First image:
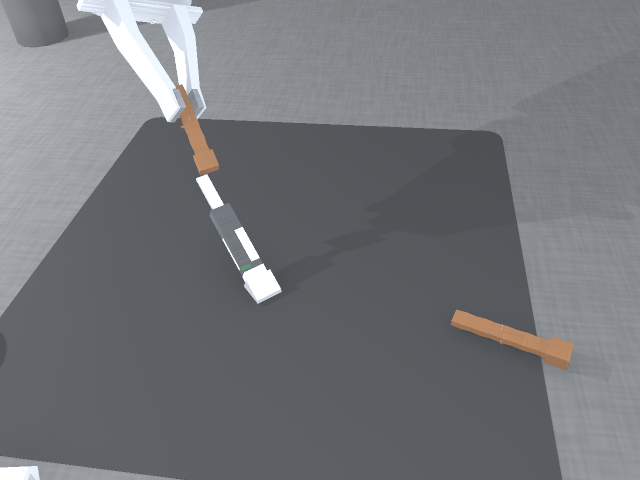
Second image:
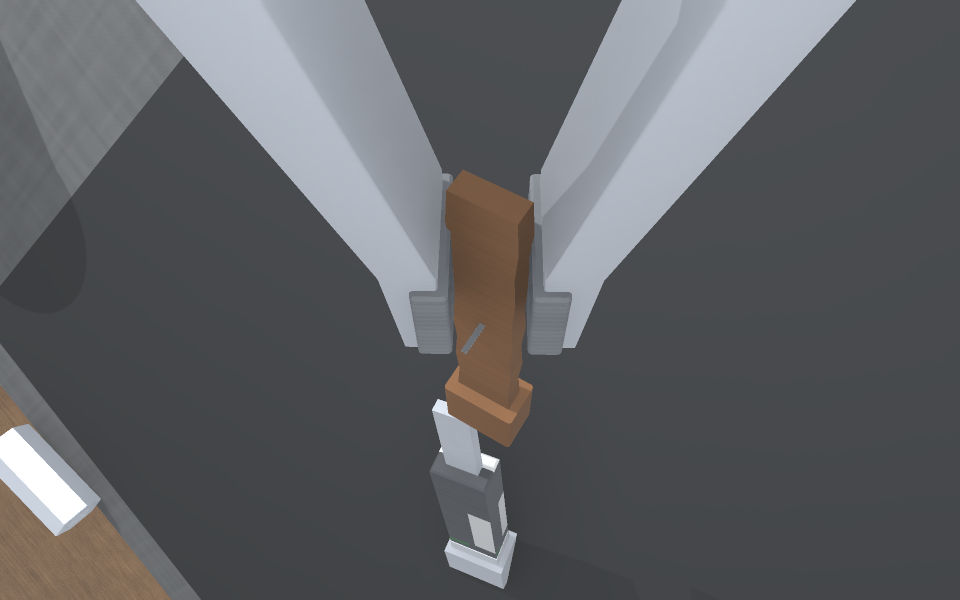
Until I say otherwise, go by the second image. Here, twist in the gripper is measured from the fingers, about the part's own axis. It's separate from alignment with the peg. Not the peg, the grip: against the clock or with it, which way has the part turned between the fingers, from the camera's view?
with
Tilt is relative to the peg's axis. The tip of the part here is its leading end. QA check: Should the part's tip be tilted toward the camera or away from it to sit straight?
The tip should be tilted 6° toward the camera.
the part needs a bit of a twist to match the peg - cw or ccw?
ccw
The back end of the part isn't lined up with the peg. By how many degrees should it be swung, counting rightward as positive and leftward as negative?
-3°
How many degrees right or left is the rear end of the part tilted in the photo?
3° right.
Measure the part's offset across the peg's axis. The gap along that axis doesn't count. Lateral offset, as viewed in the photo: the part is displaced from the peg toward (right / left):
Right
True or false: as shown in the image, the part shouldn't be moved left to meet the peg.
False
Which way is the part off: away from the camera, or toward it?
toward
